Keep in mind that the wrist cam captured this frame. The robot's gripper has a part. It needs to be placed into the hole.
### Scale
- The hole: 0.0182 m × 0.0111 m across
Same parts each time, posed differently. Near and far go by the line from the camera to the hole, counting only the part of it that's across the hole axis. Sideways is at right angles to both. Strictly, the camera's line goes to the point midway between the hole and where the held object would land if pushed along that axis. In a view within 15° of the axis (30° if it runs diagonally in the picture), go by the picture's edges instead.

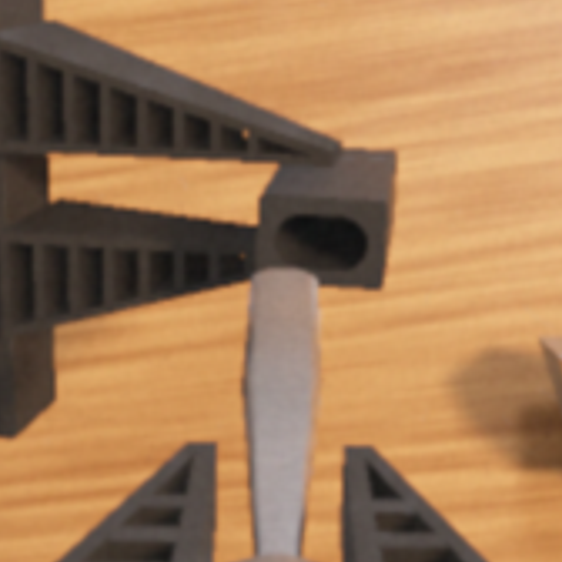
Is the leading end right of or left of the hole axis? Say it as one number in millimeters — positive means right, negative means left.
-4.0
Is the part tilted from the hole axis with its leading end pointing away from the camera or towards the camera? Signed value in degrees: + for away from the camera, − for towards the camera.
-1
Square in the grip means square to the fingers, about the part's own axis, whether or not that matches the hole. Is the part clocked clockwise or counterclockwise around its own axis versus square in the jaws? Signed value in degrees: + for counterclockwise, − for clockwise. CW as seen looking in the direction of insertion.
0
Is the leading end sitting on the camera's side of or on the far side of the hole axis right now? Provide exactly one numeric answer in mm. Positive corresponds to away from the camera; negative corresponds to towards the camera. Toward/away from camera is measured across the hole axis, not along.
-1.0
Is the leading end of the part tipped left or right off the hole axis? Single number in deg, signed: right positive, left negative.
-8
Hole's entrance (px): [321, 242]
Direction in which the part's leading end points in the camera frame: [0.01, -0.35, 0.94]
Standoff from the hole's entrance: 29.0 mm

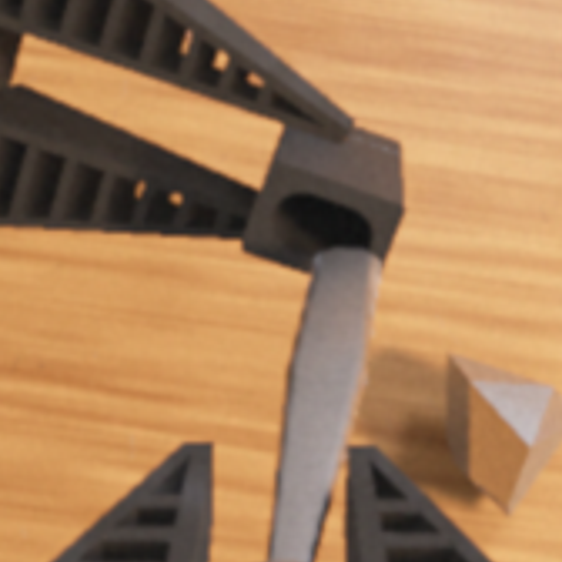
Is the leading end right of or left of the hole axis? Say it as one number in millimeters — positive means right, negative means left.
5.2
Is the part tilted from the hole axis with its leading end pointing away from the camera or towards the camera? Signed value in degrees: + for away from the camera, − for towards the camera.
-5
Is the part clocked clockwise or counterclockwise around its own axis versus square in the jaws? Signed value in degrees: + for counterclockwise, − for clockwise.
0
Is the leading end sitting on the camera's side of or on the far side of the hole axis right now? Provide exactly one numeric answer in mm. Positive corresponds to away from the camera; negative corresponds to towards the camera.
1.3
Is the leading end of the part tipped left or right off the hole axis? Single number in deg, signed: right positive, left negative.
2
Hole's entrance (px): [322, 229]
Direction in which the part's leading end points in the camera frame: [0.12, -0.40, 0.91]
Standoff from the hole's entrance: 8.4 mm

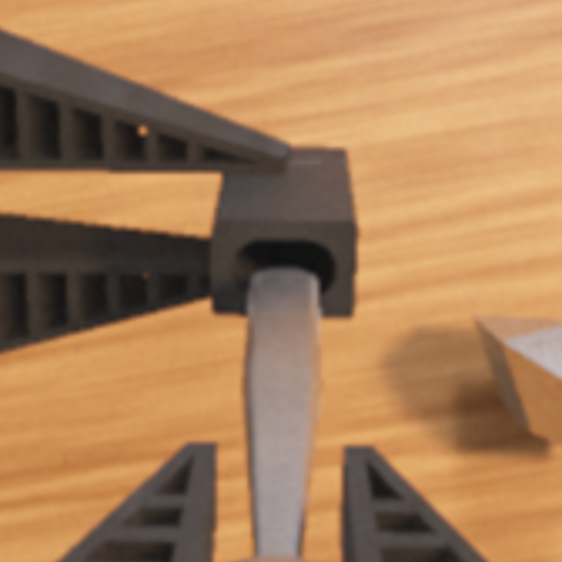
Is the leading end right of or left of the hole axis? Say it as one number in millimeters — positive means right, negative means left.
0.0
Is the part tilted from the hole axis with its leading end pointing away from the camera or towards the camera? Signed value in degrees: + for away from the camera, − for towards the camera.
0
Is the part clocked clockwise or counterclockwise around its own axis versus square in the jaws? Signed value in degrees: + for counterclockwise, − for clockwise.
0
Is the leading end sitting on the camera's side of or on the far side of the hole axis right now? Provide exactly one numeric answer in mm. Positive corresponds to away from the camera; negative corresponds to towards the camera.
0.0
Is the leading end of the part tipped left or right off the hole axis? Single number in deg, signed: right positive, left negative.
0
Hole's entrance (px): [284, 269]
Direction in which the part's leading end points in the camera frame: [0.01, -0.35, 0.94]
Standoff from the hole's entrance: 2.9 mm

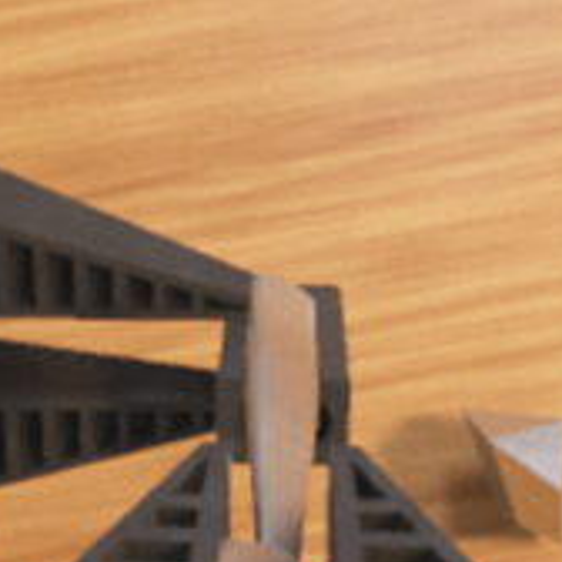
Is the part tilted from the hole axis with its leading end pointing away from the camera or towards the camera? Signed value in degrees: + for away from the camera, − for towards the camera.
1
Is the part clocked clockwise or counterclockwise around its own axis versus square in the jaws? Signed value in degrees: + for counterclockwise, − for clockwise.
-29
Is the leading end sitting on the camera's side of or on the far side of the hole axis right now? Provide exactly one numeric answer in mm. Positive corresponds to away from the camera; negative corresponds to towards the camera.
-31.0
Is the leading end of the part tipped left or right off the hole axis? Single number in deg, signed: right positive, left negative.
0
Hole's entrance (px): [282, 422]
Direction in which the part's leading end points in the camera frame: [0.01, -0.33, 0.95]
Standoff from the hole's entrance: 9.4 mm

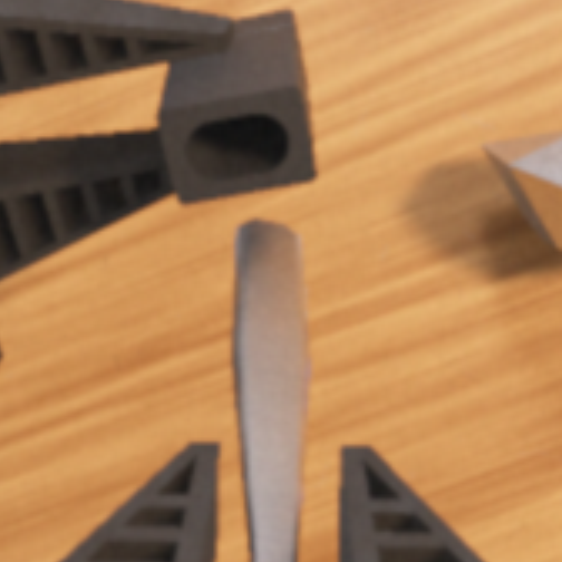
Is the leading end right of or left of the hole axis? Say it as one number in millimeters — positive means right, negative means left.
5.6
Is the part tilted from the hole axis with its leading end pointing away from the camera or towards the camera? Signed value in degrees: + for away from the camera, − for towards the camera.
-1
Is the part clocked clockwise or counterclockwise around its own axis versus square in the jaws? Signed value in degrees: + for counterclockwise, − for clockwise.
-13
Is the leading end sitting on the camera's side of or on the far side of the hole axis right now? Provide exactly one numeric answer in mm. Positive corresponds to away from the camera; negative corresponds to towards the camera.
9.5
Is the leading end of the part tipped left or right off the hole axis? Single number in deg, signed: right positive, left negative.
0
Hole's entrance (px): [237, 147]
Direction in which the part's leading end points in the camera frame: [-0.02, -0.47, 0.88]
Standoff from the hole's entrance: 11.9 mm

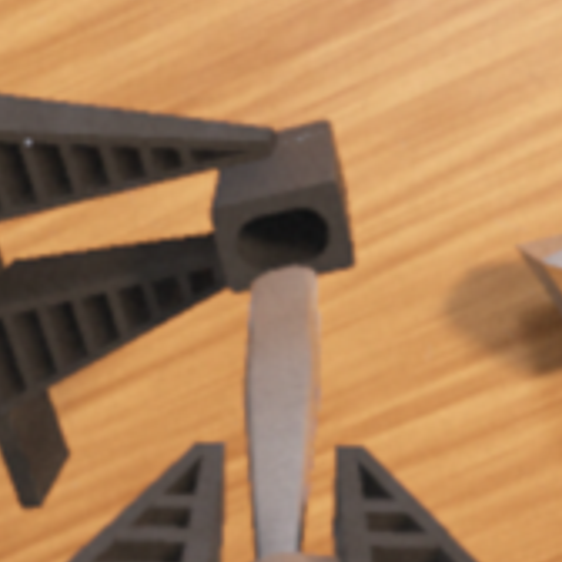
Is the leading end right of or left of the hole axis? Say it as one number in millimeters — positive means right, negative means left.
0.5
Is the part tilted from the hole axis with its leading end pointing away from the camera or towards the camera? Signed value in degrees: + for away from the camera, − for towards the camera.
0
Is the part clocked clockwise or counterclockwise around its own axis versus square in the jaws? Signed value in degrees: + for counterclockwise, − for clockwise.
15
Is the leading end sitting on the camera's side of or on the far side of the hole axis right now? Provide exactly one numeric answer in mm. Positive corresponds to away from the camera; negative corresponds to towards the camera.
-2.2
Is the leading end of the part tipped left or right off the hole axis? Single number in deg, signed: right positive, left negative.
0
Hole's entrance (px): [282, 238]
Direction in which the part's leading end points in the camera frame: [0.01, -0.35, 0.94]
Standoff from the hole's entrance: 25.0 mm

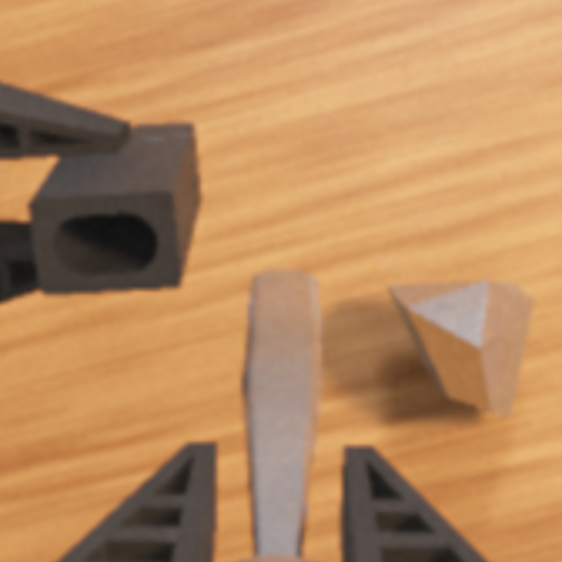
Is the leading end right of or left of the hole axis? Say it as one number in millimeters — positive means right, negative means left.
31.1
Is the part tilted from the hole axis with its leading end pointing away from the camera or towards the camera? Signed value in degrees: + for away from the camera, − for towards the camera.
0
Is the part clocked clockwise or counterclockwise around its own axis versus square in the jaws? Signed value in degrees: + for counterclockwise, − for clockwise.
0
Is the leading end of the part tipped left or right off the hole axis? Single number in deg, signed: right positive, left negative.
0
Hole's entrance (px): [105, 244]
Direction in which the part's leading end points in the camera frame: [0.01, -0.35, 0.94]
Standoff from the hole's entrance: 4.7 mm

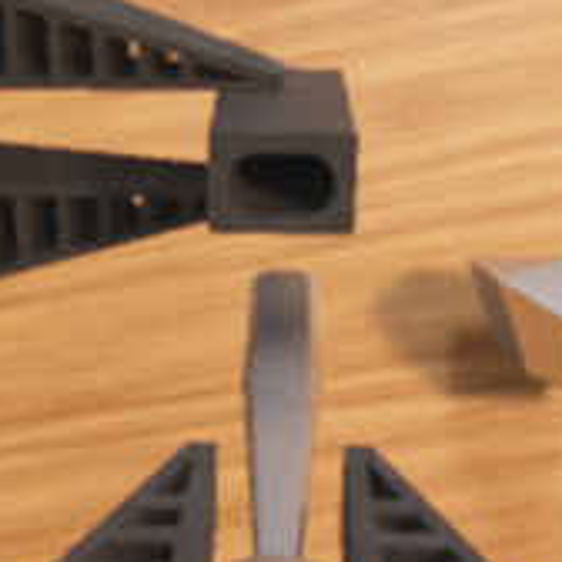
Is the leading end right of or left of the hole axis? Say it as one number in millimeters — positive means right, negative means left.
0.0
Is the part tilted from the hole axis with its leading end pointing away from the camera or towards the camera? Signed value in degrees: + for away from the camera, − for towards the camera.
1
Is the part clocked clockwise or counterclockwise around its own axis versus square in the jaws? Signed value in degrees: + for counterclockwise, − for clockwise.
0
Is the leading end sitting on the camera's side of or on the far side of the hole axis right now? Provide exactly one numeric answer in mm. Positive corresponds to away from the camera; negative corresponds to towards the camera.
15.6
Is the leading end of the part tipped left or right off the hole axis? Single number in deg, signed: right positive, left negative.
1
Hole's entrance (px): [282, 184]
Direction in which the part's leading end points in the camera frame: [0.01, -0.35, 0.94]
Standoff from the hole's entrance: 2.4 mm
